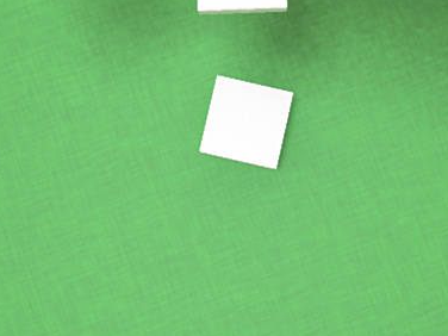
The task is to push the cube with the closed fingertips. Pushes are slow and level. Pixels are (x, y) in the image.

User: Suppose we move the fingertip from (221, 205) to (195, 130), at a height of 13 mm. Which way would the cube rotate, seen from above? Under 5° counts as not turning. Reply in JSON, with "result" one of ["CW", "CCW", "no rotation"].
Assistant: {"result": "CW"}
